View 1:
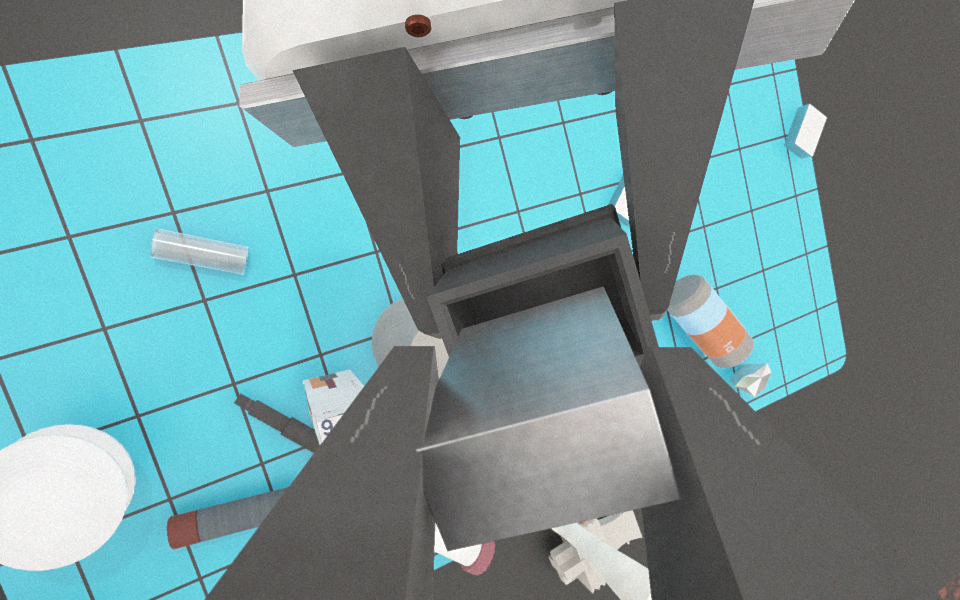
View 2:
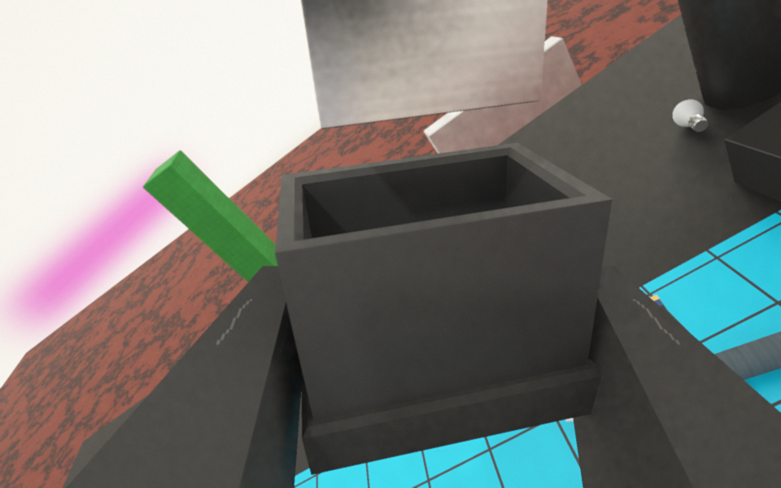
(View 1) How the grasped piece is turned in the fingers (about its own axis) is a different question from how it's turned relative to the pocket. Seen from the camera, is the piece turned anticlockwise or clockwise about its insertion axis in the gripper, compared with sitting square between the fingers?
Anticlockwise

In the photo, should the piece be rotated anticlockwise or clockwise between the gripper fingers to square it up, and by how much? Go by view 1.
It should be rotated 19° clockwise between the fingers.

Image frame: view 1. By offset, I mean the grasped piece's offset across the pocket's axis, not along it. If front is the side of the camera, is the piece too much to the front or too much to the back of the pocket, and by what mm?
Too much to the front, 1.5 mm.
